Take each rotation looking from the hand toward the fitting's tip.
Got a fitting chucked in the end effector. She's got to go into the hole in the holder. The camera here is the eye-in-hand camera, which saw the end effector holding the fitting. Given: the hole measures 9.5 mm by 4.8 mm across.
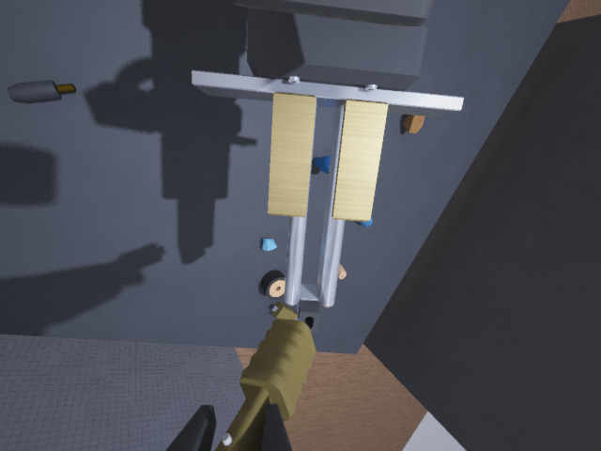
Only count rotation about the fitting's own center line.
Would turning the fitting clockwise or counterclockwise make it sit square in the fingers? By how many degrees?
15 degrees clockwise

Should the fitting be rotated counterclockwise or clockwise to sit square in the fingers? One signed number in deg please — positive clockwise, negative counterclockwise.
+15

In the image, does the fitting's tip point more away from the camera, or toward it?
Away
